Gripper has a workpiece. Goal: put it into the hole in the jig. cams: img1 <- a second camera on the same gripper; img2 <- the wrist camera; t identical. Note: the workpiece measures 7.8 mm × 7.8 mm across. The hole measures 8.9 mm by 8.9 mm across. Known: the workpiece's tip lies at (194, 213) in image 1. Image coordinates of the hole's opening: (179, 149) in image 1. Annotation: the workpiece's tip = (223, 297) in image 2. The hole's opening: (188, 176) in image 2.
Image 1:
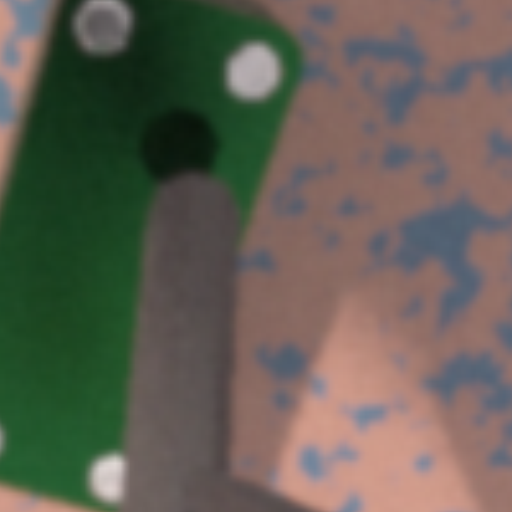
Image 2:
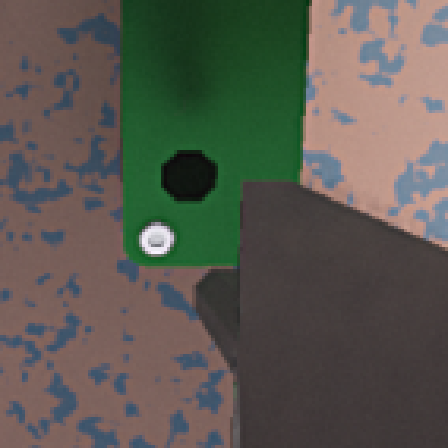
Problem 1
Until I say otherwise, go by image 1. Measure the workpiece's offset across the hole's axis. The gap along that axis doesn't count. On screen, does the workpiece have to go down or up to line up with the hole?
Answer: Down

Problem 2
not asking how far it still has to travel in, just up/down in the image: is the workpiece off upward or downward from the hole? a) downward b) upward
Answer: b

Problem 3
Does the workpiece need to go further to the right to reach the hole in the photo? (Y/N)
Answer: Y

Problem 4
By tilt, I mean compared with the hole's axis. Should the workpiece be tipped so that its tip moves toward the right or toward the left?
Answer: Its tip should move toward the left.

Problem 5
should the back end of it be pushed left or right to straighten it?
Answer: right

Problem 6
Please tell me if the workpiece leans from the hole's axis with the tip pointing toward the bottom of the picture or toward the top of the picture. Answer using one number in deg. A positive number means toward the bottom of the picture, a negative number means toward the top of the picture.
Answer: -19

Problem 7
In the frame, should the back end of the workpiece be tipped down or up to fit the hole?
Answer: up
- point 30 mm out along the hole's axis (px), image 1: (200, 204)
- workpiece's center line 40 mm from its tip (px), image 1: (174, 495)
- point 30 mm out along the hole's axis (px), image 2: (200, 250)
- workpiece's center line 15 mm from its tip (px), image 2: (233, 308)
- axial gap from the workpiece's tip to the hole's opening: 42.8 mm
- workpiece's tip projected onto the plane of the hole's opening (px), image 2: (202, 184)
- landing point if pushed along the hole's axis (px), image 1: (165, 132)
